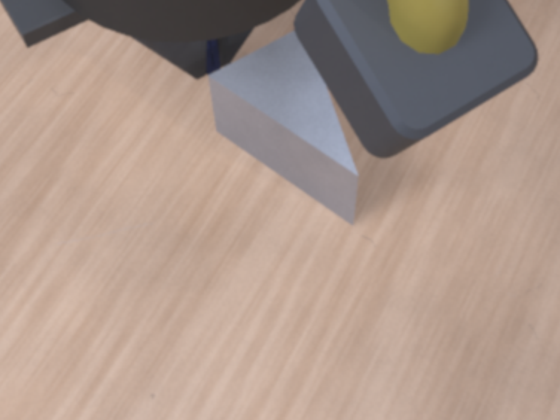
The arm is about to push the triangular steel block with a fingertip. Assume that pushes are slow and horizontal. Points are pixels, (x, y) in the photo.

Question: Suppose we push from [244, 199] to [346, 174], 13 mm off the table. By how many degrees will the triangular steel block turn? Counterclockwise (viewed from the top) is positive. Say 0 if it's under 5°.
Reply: 37
